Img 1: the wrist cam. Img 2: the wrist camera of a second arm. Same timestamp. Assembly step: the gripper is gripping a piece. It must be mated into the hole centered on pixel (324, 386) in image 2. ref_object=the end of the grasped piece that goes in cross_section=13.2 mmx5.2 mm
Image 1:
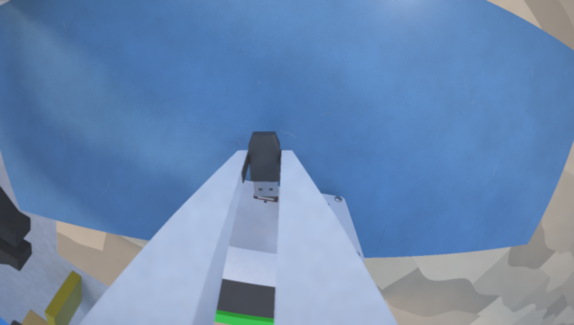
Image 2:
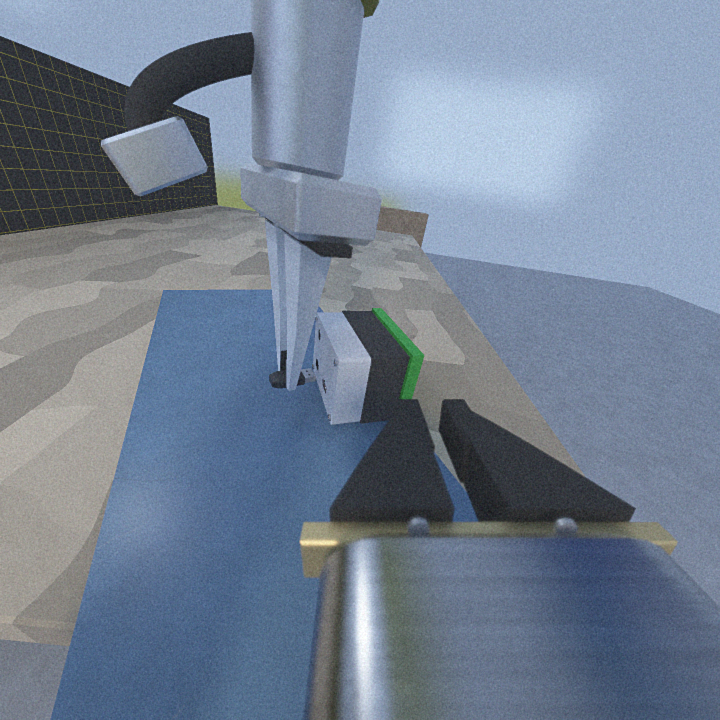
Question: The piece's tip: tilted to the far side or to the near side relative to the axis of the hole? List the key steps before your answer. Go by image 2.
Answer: If it were straight, the piece would be seen about 80° from end-on
It's seen about 69° from end-on
Its tail end leans 80 - 69 = 11° to the near side, so its tip points to the far side
Final answer: Far side
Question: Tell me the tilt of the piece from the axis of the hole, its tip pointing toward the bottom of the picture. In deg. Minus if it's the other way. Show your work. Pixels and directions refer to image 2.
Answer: Tip at (313, 374)
30 mm back along its center line: (279, 379)
If it were straight, that would be at (277, 376)
The difference has a component of 3.1 px toward the bottom of the picture
At about 1.2 px/mm, that's 3.1 / 1.2 = 2.6 mm
Its tail end leans asin(2.6 / 30) = 5° that way, so its tip points toward the top of the picture
Final answer: -5
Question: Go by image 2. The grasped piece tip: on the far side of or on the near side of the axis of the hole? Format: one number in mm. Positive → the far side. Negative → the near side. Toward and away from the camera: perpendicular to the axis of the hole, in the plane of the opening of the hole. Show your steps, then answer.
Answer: Image 2: tip at (313, 374), hole at (324, 386)
Image 1: tip at (266, 194), hole at (265, 197)
Let g be the gap along the axis, d the offset away from image 2's camera, and s the offset downward in image 2
s ≈ -11.0 mm
In image 2 it looks 9.0 mm out along the axis: 0.98 g + 0.21 d = 9.0
In image 1 it looks -0.1 mm across the axis (right is positive): 0.78 d - 0.63 s = -0.1
Solving: g = 11.1 mm, d = -9.0 mm
Final answer: -9.0
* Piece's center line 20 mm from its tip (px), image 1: (265, 163)
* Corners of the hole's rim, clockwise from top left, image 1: (255, 193), (276, 196), (276, 201), (255, 197)
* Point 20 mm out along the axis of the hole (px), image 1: (271, 169)
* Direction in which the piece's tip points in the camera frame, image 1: [0.00, 0.89, 0.46]
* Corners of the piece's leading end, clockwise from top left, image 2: (310, 368), (316, 376), (315, 381), (310, 372)
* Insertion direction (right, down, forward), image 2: [0.94, -0.05, 0.33]
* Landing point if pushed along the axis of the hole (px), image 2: (325, 373)
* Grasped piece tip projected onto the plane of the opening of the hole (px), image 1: (263, 209)
